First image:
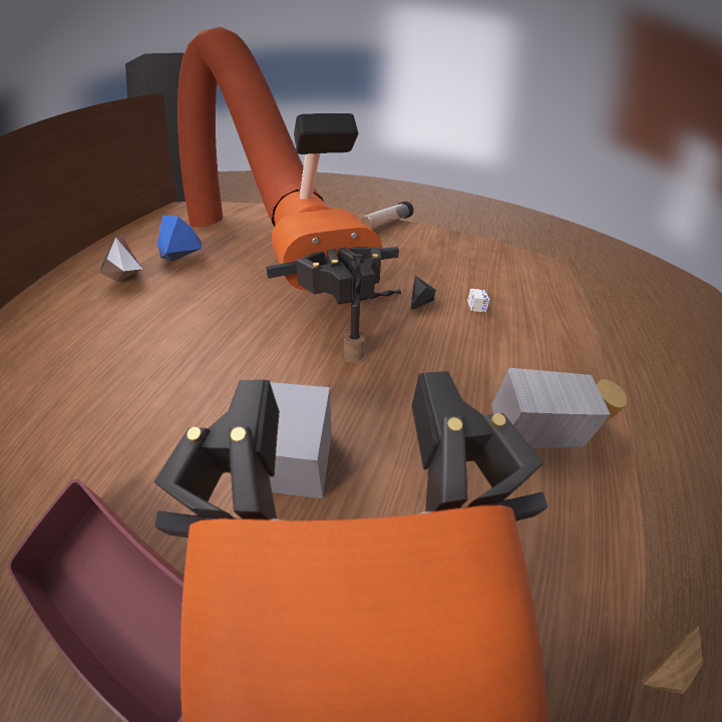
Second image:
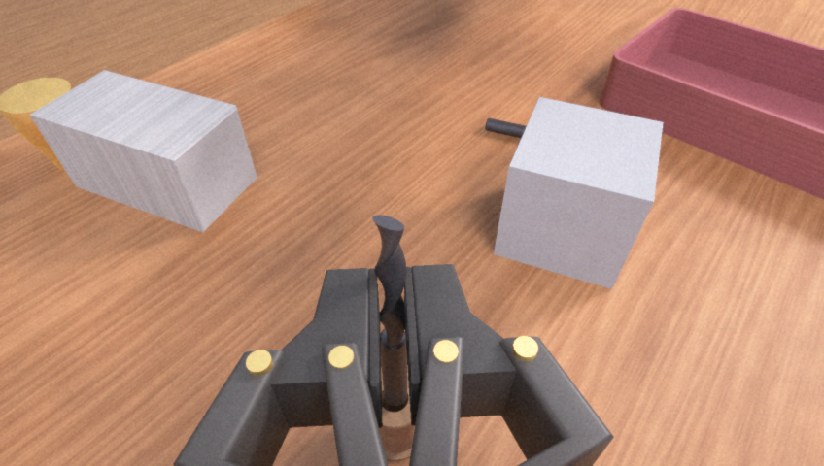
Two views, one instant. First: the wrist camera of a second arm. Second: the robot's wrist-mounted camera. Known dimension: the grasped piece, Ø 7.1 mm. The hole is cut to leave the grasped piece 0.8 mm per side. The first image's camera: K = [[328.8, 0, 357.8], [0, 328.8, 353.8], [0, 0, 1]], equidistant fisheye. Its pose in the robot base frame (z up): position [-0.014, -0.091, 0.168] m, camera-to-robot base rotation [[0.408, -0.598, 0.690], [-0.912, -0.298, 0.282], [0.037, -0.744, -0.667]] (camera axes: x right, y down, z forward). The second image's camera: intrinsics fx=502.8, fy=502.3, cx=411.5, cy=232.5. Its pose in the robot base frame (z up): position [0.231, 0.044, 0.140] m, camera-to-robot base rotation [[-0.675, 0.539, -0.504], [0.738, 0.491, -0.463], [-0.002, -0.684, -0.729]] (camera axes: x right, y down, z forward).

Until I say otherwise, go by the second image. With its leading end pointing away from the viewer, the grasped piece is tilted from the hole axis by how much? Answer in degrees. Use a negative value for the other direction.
-0.1

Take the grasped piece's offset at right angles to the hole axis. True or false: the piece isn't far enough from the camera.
False

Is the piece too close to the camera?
No.

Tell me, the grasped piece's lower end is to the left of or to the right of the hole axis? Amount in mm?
0 mm

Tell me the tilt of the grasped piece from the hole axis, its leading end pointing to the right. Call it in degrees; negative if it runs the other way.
-0.4

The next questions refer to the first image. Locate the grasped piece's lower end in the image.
(354, 336)

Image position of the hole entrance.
(354, 336)

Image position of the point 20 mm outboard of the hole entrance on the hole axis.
(355, 317)

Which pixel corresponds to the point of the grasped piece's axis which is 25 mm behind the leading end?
(355, 312)

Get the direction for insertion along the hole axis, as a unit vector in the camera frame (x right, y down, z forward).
[-0.04, 0.74, 0.67]

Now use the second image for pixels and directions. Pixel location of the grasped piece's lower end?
(395, 395)

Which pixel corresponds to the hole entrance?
(394, 398)

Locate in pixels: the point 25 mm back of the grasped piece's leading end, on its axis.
(393, 353)

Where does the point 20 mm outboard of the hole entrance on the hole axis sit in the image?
(392, 365)

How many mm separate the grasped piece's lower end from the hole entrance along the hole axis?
0 mm

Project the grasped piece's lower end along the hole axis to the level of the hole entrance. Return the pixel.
(395, 396)

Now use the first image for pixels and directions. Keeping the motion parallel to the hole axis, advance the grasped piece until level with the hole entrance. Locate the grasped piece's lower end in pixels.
(354, 336)
